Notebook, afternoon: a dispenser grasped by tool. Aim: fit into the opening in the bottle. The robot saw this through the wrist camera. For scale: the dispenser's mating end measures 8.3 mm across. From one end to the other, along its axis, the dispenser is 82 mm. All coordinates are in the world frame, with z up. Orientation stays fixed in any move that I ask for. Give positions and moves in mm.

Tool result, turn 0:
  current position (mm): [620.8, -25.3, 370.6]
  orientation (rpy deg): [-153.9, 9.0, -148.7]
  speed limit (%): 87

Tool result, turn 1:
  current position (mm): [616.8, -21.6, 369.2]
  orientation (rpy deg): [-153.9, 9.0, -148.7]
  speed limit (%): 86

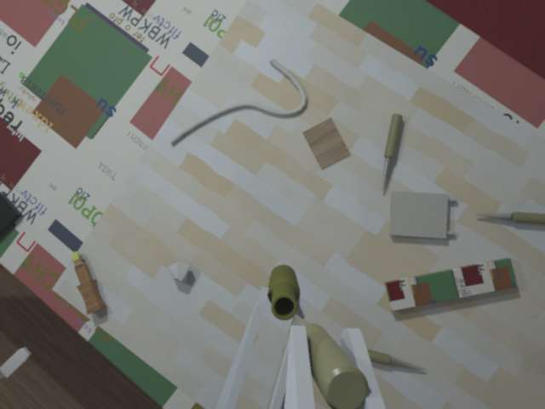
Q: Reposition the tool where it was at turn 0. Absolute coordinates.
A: [620.8, -25.3, 370.6]

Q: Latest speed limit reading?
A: 86%

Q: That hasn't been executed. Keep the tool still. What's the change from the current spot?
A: [0.0, 0.0, 0.0]
